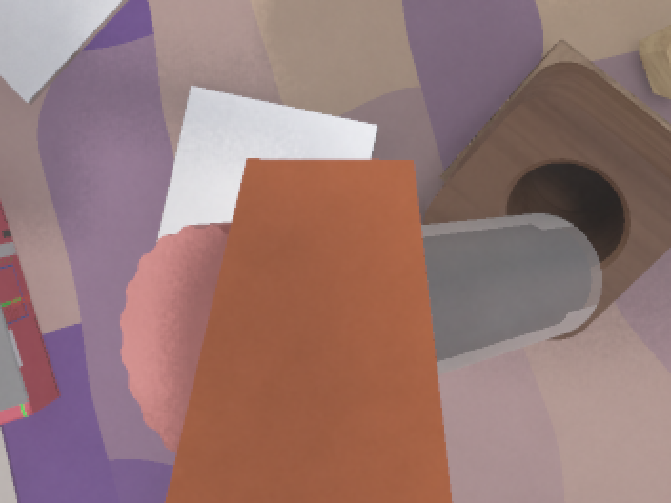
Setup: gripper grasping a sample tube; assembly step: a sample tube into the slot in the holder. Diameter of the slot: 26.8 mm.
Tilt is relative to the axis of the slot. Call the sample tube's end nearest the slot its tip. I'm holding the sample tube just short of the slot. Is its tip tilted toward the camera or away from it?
Away from the camera.

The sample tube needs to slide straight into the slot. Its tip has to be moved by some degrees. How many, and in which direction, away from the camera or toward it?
8 degrees, toward the camera.

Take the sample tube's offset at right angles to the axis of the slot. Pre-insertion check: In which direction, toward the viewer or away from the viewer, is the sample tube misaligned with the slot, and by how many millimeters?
Away from the viewer, 3.9 mm

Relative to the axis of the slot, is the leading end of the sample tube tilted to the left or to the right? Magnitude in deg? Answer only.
20° right

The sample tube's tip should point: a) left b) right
a

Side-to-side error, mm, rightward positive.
-0.7 mm
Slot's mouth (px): [563, 218]
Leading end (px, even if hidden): [543, 273]
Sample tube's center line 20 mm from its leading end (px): [502, 282]
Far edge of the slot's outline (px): [548, 269]
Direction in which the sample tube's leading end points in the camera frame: [0.65, 0.05, 0.76]
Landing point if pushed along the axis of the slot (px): [556, 232]
